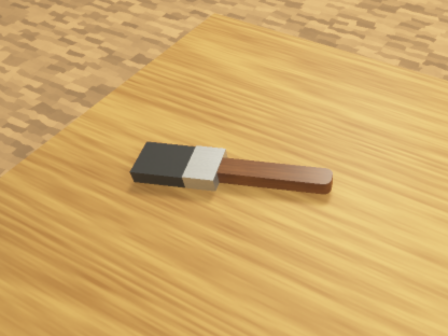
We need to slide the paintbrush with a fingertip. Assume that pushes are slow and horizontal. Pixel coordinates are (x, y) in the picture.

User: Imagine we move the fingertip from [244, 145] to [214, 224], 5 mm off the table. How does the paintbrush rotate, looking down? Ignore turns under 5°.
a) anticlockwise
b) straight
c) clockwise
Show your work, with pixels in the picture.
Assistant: In the picture, it goes mostly down.
The center of mass is at [219, 169].
The push's line passes right of the center of mass.
Pushing down, right of the center of mass, turns it clockwise.
Answer: c
